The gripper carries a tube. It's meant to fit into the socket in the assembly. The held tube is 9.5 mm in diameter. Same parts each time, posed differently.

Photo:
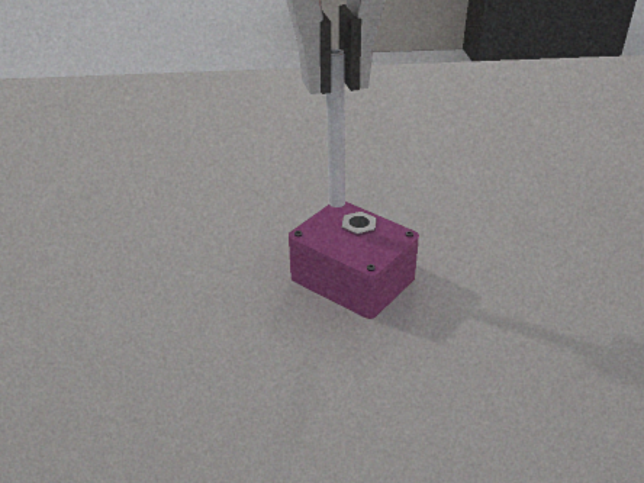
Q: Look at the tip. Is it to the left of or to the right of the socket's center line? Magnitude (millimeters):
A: Left, 13.0 mm
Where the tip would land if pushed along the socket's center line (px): (337, 225)

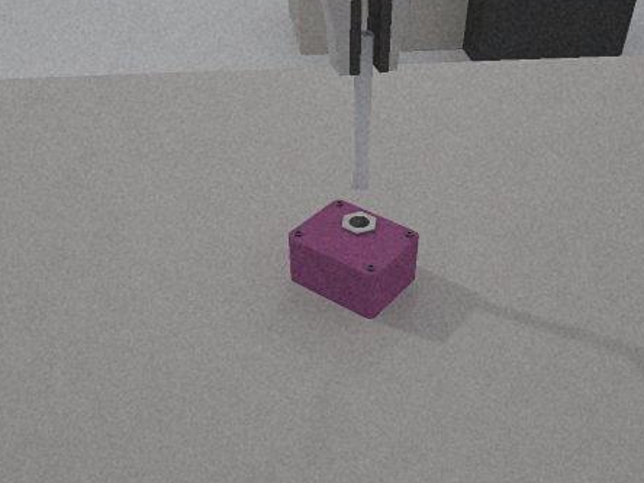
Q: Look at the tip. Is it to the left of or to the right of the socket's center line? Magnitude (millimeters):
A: 0.0 mm
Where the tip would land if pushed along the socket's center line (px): (359, 221)
